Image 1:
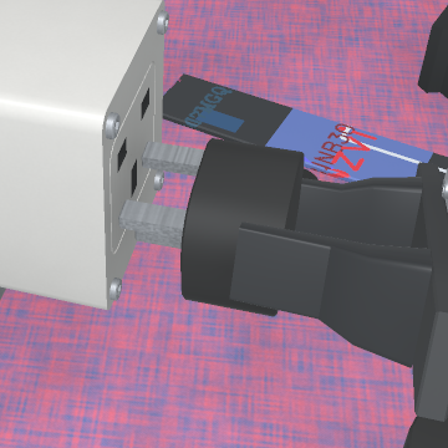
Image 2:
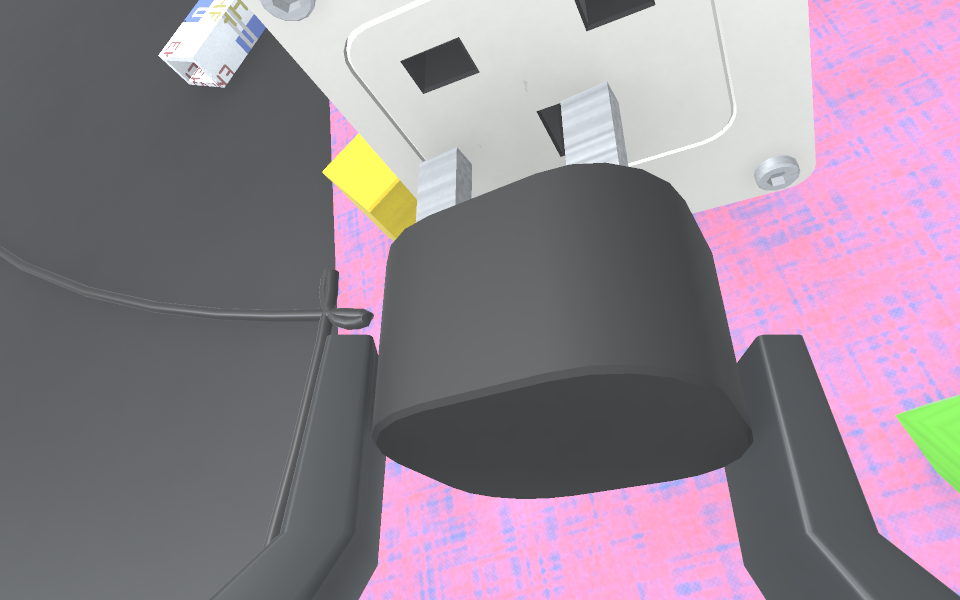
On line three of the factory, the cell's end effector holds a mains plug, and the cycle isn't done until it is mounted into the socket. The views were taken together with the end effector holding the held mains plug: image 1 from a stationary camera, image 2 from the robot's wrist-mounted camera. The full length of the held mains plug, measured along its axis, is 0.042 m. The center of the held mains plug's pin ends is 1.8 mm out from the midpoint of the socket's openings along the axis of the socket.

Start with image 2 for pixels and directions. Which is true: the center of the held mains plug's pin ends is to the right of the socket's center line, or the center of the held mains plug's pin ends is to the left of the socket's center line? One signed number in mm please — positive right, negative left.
-1.7
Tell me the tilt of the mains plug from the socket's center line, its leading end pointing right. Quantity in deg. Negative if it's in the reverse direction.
0
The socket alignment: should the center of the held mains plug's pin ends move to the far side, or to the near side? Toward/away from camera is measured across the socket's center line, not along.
Near side
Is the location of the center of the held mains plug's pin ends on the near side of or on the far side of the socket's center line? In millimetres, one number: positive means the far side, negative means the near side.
13.7
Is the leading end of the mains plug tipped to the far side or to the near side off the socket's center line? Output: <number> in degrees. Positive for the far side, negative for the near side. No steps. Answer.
1
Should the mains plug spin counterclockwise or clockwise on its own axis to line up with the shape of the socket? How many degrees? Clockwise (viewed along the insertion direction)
Clockwise, 6 degrees
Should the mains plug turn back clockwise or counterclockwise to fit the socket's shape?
clockwise
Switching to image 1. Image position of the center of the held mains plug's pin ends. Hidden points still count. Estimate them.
(134, 207)
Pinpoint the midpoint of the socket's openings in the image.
(134, 157)
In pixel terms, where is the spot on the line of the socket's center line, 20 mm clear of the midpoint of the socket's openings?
(208, 170)
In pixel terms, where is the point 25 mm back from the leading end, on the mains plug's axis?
(226, 223)
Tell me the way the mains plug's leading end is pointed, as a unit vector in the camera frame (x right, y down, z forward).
[-0.96, -0.17, 0.23]
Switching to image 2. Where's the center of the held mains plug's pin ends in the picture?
(544, 172)
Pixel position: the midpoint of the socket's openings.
(550, 90)
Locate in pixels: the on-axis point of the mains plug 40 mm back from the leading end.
(562, 436)
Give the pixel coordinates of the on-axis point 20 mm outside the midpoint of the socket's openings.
(561, 214)
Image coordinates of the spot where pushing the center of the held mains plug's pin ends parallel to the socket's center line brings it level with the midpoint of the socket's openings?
(544, 163)
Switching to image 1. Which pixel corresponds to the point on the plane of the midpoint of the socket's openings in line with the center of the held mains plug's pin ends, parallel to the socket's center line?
(128, 206)
